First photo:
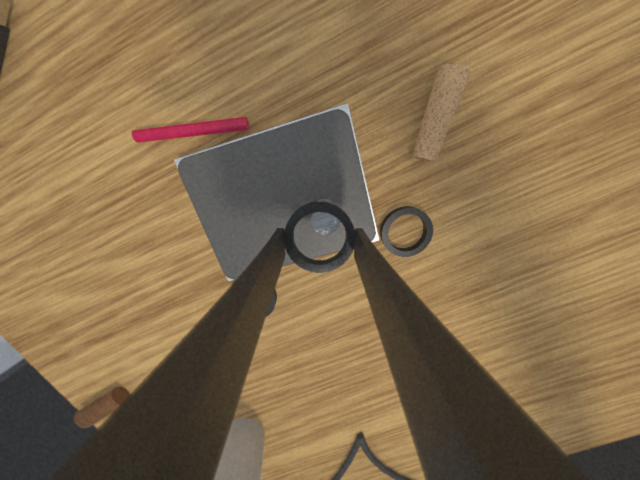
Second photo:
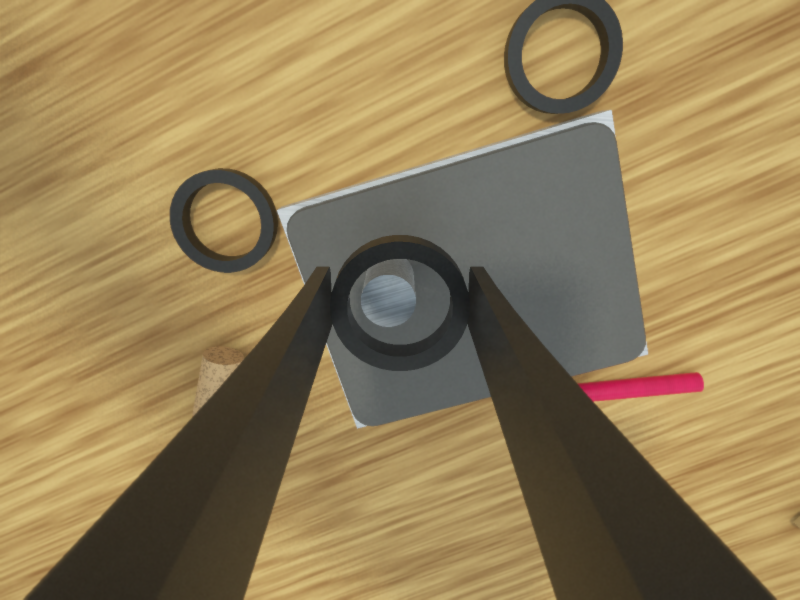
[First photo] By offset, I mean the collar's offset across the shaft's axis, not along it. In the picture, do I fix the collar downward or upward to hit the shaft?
Fix it upward in the picture.
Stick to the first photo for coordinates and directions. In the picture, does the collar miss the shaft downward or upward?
It misses downward in the picture.
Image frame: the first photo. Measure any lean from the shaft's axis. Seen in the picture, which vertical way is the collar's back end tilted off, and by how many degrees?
Up, 2°
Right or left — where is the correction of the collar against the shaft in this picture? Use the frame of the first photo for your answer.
Right
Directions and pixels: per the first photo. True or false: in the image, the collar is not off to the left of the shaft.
False
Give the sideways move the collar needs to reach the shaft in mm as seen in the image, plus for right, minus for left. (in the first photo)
+3 mm
